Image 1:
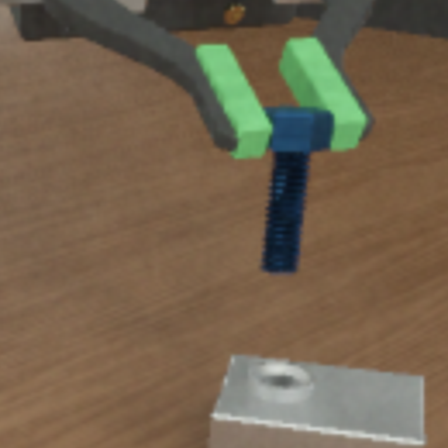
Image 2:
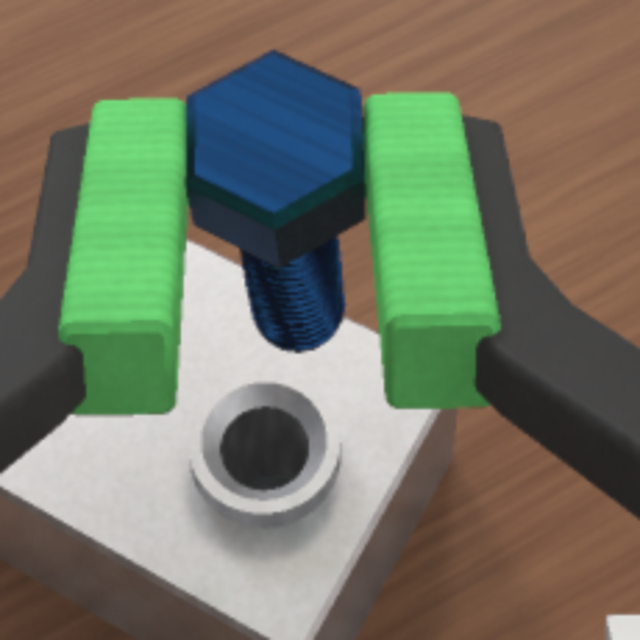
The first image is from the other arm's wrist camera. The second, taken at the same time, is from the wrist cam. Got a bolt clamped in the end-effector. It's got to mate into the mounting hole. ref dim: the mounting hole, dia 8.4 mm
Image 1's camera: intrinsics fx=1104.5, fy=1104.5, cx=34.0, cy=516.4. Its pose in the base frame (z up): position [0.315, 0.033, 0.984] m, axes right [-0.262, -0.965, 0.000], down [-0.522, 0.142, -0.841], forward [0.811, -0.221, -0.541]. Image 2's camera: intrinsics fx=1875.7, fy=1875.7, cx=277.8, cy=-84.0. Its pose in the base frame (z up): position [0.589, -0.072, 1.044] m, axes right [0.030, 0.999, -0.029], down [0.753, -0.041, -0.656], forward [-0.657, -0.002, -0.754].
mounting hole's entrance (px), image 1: [281, 374]
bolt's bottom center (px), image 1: [278, 270]
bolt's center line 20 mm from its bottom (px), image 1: [290, 168]
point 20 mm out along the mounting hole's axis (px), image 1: [292, 286]
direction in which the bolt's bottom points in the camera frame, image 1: [-0.01, 0.90, 0.45]
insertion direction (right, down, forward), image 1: [0.00, 0.84, 0.54]
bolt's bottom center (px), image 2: [298, 309]
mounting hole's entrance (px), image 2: [264, 440]
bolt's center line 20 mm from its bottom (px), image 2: [283, 202]
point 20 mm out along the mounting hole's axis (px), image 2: [255, 335]
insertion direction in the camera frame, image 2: [0.03, 0.66, 0.75]
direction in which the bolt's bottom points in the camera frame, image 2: [0.07, 0.57, 0.82]
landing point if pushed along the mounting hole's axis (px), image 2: [303, 437]
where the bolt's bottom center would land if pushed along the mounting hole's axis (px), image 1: [265, 377]
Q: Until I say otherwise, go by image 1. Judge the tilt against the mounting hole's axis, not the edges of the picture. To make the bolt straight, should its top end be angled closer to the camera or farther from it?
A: It should be angled closer to the camera.
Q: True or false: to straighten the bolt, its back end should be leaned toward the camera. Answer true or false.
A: true
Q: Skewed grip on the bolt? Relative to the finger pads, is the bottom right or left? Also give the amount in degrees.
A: 3° left
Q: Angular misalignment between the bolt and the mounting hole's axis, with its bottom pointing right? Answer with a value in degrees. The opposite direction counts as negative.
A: 1
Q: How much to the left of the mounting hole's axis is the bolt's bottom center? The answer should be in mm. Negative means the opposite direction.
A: 3.2
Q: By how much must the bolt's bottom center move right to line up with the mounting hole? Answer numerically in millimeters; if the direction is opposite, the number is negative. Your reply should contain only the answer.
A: 3.2
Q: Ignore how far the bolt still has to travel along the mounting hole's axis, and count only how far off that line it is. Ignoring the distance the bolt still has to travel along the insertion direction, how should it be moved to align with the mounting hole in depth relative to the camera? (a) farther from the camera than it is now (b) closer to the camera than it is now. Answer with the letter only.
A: a
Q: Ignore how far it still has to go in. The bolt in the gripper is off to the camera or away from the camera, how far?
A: To the camera, 1.8 mm.
